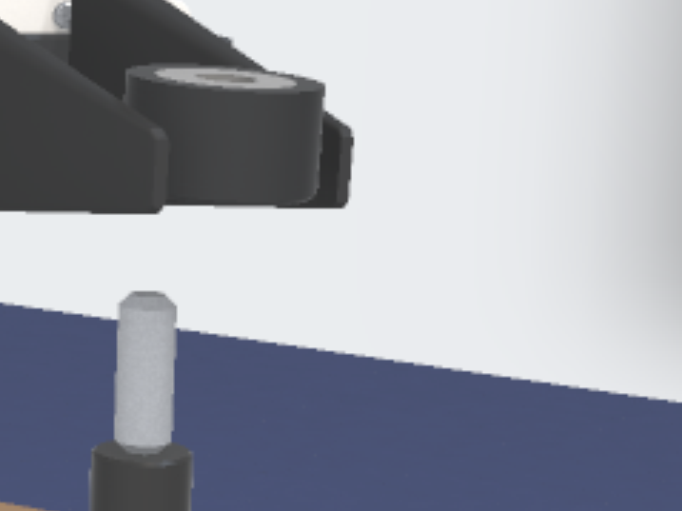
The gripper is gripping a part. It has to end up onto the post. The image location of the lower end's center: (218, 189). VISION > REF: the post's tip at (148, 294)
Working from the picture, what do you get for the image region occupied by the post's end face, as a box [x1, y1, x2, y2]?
[130, 290, 165, 297]
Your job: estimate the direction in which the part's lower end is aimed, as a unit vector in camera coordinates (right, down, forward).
[-0.08, 0.96, 0.27]
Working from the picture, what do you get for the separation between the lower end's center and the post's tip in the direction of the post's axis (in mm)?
20
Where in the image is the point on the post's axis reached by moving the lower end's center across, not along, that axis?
(152, 172)
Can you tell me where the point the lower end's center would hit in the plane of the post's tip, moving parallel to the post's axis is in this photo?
(213, 315)
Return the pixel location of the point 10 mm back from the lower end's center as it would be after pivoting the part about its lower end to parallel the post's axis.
(221, 124)
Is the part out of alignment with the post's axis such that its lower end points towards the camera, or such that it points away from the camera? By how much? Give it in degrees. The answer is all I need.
1° away
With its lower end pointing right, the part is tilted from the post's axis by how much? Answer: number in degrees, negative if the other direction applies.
-1
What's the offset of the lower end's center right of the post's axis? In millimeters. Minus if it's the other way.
11
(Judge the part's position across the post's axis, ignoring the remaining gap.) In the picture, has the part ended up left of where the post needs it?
No
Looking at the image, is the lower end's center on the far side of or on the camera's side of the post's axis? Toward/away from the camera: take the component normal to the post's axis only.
camera's side
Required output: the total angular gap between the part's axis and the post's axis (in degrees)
2
